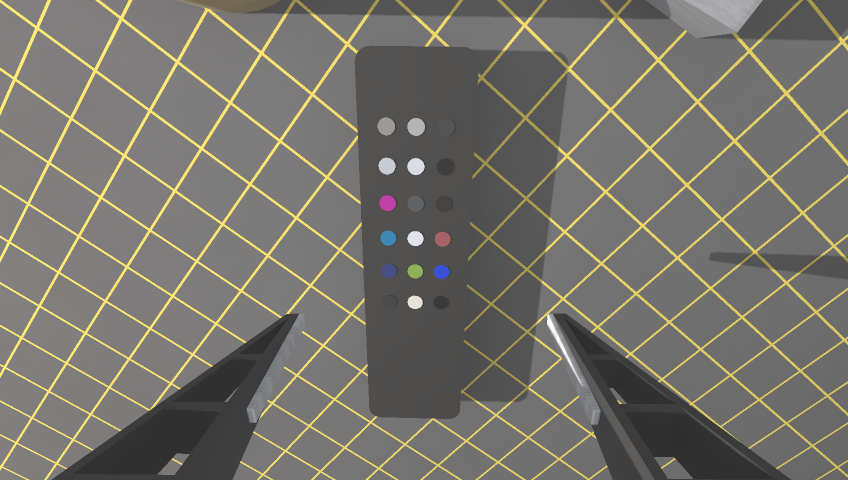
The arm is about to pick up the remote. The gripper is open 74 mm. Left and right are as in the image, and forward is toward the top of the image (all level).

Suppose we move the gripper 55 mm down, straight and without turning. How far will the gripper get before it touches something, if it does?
All the way
